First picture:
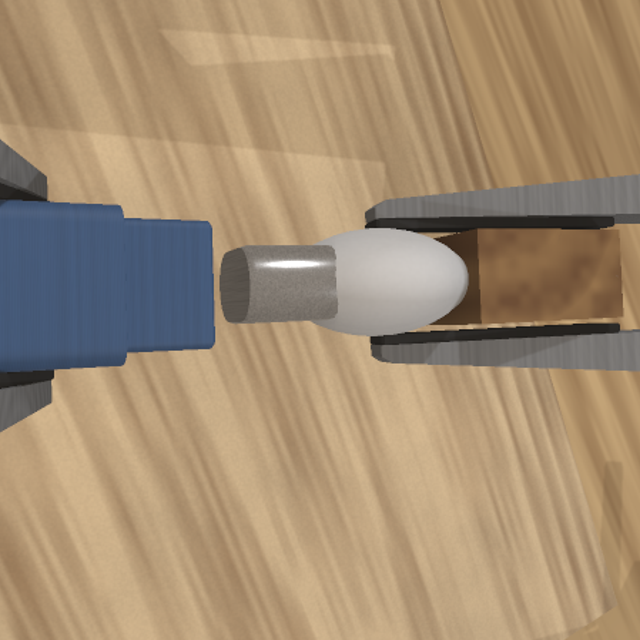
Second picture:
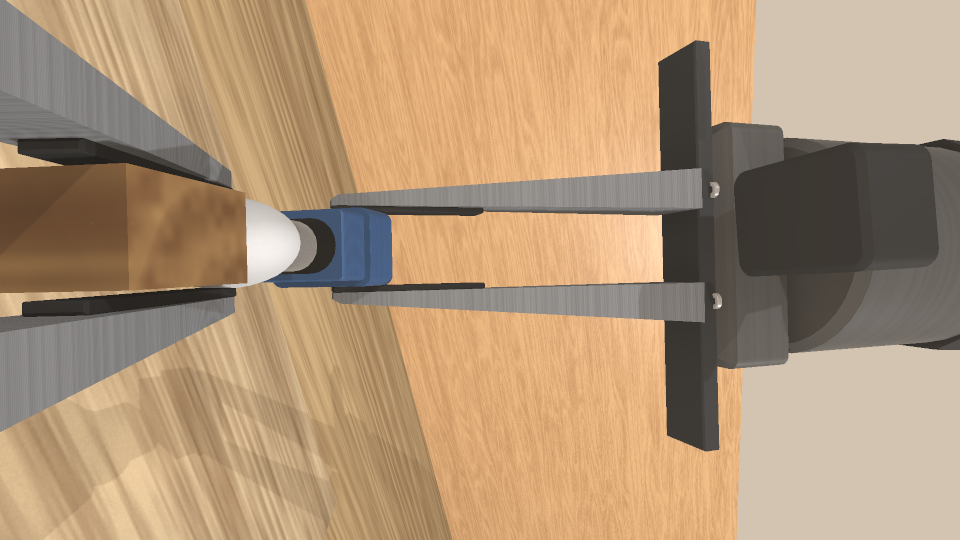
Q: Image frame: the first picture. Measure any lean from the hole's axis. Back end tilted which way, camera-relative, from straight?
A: Toward the camera.
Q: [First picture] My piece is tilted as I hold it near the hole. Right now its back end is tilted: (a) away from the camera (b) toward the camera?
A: b
